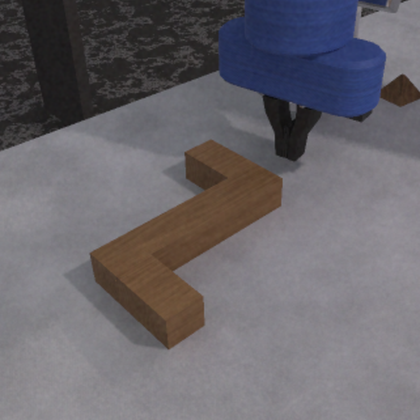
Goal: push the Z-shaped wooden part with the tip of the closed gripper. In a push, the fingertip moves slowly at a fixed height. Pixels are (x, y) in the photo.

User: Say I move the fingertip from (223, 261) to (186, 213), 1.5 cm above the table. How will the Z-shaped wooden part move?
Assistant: It slides along with almost no turn.
